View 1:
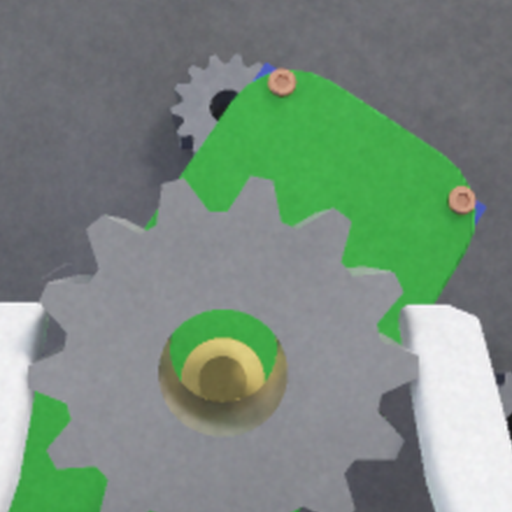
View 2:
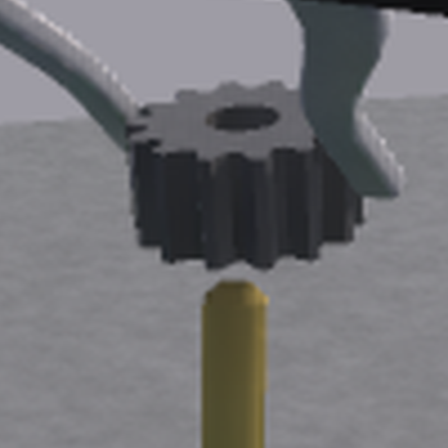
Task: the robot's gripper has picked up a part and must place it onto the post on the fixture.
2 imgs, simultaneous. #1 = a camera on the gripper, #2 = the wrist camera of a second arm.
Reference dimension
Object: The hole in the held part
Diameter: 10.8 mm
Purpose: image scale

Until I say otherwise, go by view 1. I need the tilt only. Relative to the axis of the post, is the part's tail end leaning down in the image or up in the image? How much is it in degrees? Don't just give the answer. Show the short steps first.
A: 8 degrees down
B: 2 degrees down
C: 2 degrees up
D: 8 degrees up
Leading end at (223,349)
10 mm back along its center line: (223,363)
If it were straight, that would be at (223,348)
The difference has a component of 15.3 px down in the image
At about 11.11 px/mm, that's 15.3 / 11.11 = 1.4 mm
Its tail end leans asin(1.4 / 10) = 8° that way, so its leading end points up in the image
So: A
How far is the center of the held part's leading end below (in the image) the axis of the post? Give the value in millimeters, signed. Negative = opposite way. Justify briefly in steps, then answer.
Leading end at (223,349), post at (222,379)
Gap along the axis ≈ 8.2 mm
Pushed straight on, it lands at (223,350)
Its miss has a component of 29.2 px up in the image
Scale that way ≈ 9.07 px/mm
Offset = 29.2 / 9.07 = 3.2 mm
So: -3.2
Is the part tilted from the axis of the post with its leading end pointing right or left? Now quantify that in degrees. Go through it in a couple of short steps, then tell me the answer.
Leading end at (223,349)
10 mm back along its center line: (223,363)
If it were straight, that would be at (223,348)
The difference has a component of 0.3 px left
At about 11.13 px/mm, that's 0.3 / 11.13 = 0.0 mm
Its tail end leans asin(0.0 / 10) = 0° that way
So: 0 degrees
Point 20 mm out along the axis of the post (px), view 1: (222,384)
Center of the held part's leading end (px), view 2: (249,224)
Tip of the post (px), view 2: (235,284)
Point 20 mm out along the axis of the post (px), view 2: (237,148)
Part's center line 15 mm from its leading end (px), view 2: (242,125)
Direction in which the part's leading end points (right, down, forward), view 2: [0.08, 0.91, 0.40]
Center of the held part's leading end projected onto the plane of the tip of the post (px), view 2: (248,279)
